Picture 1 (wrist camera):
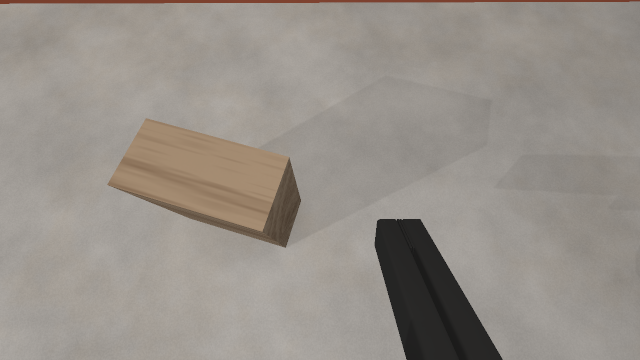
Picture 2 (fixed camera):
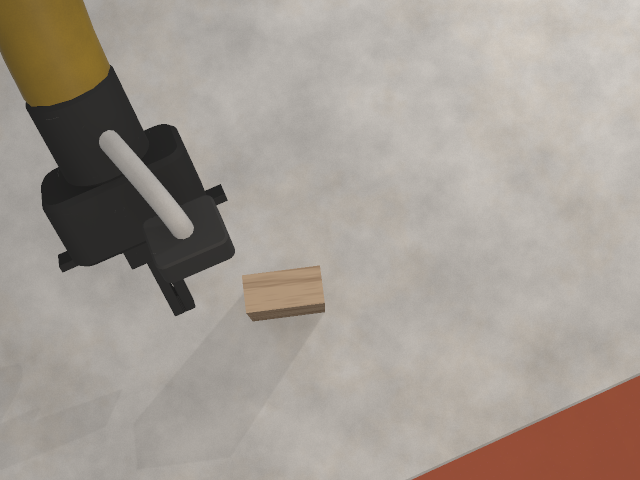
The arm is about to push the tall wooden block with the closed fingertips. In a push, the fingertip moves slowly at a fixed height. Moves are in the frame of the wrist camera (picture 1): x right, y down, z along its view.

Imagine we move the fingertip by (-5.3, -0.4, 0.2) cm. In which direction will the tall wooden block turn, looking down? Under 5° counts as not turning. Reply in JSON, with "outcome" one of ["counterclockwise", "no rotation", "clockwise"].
{"outcome": "clockwise"}

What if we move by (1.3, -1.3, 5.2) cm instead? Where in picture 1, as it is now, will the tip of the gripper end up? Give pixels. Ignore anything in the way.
(392, 192)

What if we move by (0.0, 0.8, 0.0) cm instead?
(397, 253)

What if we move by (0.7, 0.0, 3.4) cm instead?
(391, 220)

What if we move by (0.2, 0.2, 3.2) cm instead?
(383, 224)

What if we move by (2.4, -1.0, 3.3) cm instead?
(424, 201)
